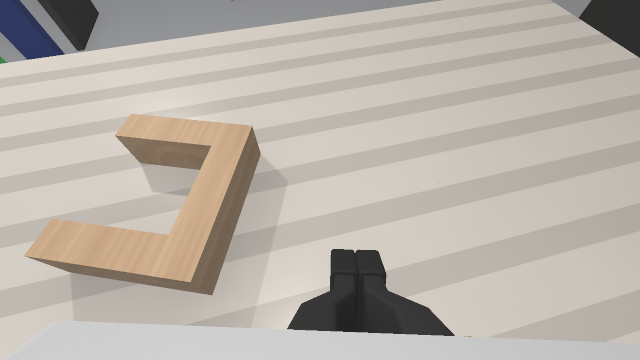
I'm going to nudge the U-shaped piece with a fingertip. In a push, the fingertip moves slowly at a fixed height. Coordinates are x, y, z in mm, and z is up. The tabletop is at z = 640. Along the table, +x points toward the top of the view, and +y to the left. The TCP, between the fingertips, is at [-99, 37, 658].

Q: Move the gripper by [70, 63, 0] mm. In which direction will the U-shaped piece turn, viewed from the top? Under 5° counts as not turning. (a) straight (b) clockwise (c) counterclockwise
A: c

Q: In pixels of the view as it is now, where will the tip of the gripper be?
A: [223, 141]

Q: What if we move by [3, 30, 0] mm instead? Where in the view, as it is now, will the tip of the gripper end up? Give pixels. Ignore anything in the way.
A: [275, 272]

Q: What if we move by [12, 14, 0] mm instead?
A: [317, 248]

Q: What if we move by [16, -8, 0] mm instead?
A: [371, 239]
